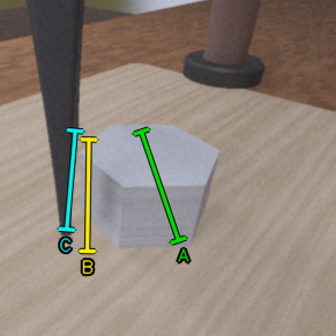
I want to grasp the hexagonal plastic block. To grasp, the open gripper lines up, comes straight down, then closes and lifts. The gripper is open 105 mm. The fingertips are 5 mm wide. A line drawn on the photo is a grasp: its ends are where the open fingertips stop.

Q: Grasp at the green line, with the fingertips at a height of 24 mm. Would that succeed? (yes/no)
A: yes
